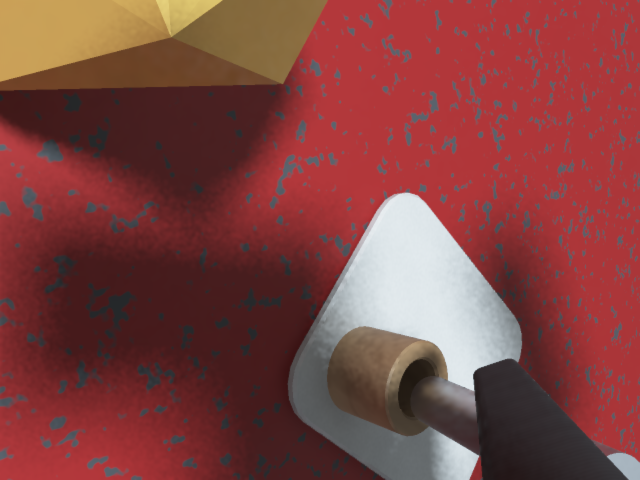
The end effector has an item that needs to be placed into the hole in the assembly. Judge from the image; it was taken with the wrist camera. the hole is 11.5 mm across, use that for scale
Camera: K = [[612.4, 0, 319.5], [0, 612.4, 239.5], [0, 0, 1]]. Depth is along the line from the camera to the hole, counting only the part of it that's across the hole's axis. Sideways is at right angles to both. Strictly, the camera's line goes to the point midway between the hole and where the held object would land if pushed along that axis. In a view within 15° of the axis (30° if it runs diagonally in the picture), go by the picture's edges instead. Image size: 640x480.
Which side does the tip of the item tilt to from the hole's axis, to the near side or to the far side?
far side
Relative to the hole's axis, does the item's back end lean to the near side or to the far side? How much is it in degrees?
near side, 24 degrees
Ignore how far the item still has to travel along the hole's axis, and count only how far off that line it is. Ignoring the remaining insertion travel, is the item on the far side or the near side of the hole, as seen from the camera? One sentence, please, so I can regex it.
It is on the far side.
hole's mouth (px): (419, 388)
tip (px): (432, 399)
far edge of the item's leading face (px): (452, 407)
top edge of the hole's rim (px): (427, 360)
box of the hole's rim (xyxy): [399, 359, 437, 417]
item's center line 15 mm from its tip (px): (473, 420)
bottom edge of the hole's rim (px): (411, 417)
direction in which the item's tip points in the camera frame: [-0.29, 0.02, 0.96]
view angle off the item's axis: 30 degrees
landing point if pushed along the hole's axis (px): (420, 395)
